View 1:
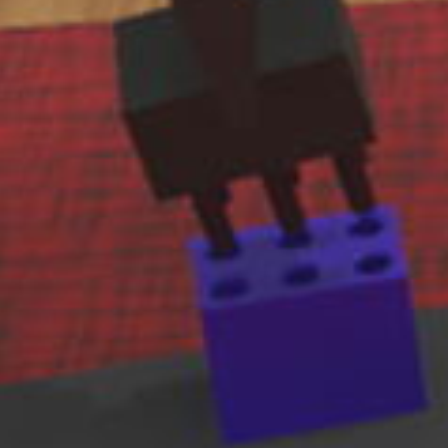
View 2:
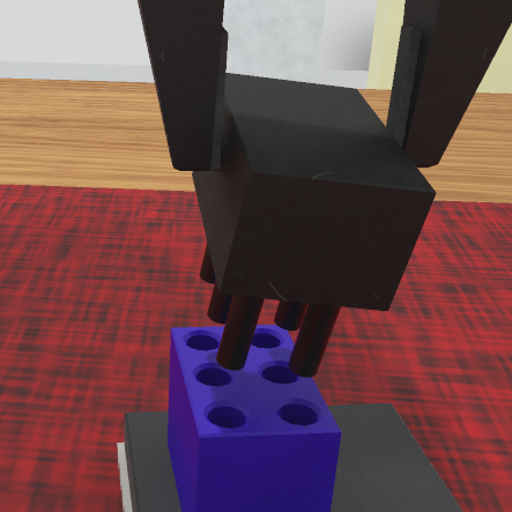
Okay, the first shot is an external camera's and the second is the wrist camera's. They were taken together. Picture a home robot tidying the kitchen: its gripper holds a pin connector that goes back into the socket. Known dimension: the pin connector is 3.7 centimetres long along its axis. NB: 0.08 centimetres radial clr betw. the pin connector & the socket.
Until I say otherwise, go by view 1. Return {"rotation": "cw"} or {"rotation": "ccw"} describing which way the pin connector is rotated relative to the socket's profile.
{"rotation": "cw"}
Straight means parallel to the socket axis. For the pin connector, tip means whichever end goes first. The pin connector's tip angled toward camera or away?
away
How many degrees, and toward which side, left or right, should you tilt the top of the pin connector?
9 degrees, right
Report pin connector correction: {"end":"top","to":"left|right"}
{"end":"top","to":"right"}
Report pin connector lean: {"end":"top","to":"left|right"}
{"end":"top","to":"left"}
